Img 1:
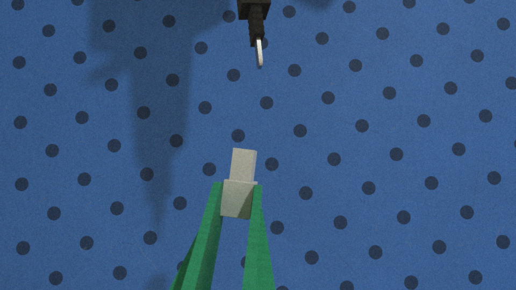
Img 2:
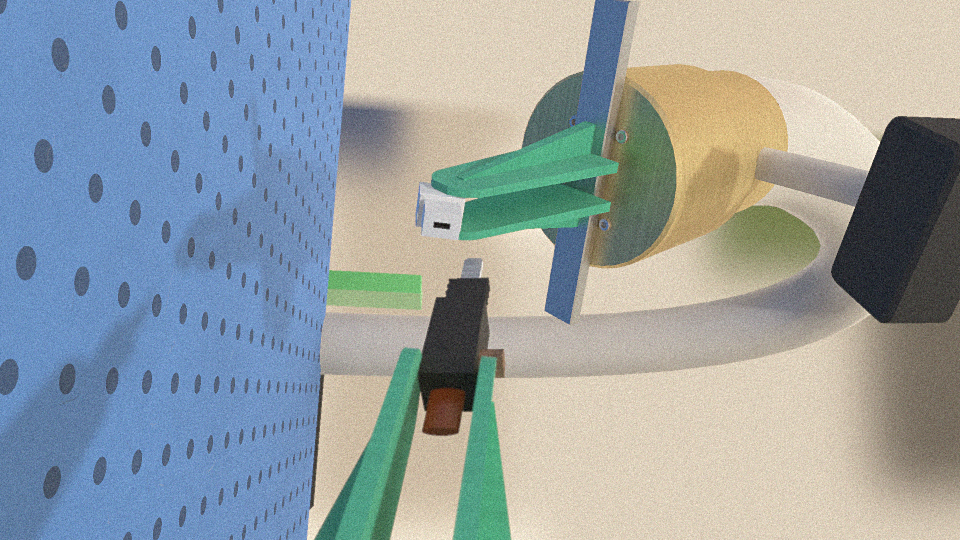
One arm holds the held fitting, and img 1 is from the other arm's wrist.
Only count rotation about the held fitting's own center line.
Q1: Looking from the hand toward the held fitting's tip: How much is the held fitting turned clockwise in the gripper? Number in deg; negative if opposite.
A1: -9
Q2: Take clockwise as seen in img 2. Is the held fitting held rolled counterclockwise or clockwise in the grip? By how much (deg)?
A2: Counterclockwise, 9°
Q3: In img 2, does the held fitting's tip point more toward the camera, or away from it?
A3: Away
